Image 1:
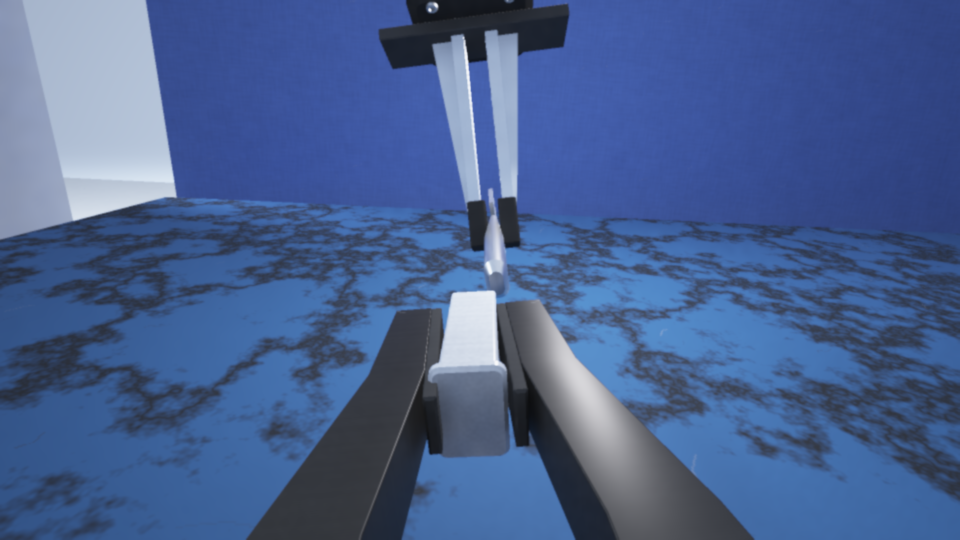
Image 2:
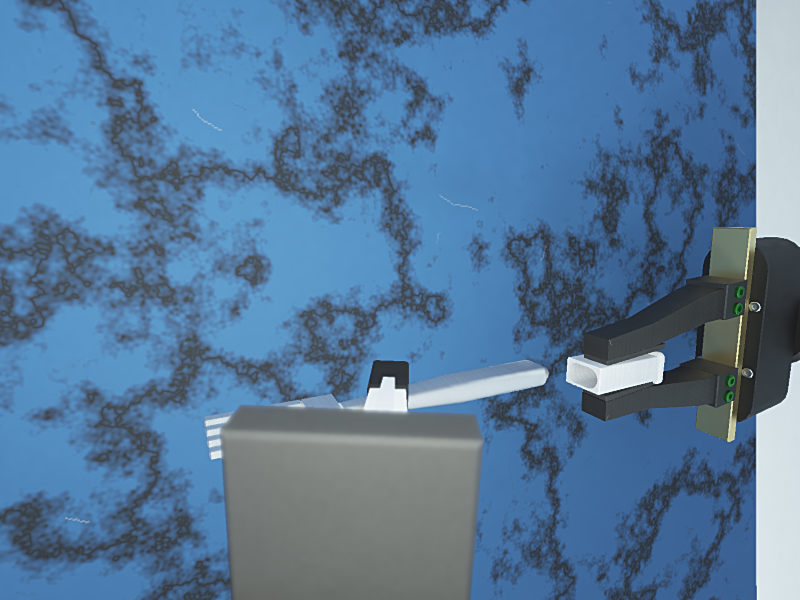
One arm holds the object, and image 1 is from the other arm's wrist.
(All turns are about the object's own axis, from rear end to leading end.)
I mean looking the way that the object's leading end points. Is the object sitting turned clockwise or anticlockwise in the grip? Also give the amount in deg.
clockwise, 3°
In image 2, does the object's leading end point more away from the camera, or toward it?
away
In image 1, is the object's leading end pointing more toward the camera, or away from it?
toward
